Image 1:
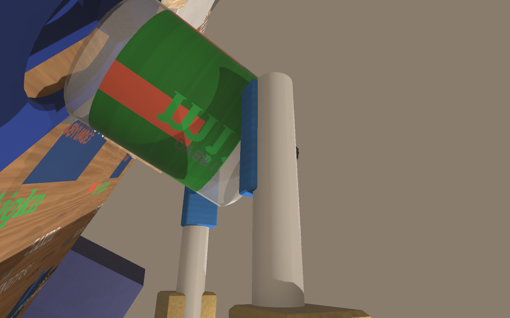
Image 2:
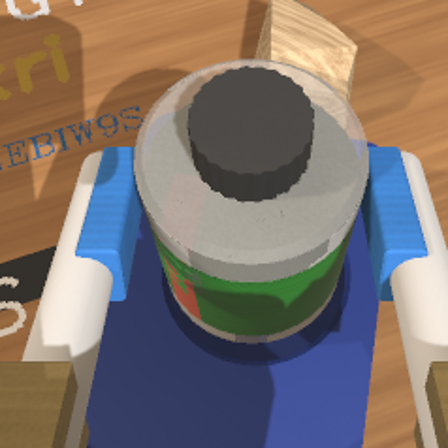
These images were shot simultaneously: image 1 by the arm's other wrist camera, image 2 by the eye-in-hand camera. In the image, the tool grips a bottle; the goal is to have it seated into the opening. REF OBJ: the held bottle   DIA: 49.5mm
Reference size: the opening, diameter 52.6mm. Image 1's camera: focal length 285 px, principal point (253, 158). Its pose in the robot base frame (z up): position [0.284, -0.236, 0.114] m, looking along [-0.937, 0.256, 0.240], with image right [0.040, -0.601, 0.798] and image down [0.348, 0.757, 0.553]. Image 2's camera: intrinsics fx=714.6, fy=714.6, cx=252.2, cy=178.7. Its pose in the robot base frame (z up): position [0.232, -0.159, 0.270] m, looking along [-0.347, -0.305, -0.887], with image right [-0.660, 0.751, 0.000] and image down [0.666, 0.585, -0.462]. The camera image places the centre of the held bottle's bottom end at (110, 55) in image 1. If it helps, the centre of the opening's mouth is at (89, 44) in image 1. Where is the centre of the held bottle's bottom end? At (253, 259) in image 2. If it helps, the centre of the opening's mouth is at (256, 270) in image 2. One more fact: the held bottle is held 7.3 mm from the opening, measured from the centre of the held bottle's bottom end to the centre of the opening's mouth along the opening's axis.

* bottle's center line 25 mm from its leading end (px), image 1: (172, 98)
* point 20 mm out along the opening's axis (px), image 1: (141, 80)
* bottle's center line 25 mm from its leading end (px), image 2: (252, 224)
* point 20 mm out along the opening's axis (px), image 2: (256, 245)
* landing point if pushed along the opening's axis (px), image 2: (253, 268)
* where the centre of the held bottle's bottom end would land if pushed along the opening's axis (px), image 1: (91, 41)

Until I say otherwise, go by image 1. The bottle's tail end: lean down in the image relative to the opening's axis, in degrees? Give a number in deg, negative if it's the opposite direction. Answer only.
0

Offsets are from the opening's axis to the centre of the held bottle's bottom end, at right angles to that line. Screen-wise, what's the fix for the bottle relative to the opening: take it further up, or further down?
Take it further down on the screen.

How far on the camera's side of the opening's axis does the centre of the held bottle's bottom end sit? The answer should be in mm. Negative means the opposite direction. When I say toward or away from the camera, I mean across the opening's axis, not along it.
+0.4

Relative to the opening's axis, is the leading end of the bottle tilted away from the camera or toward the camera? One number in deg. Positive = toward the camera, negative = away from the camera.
0
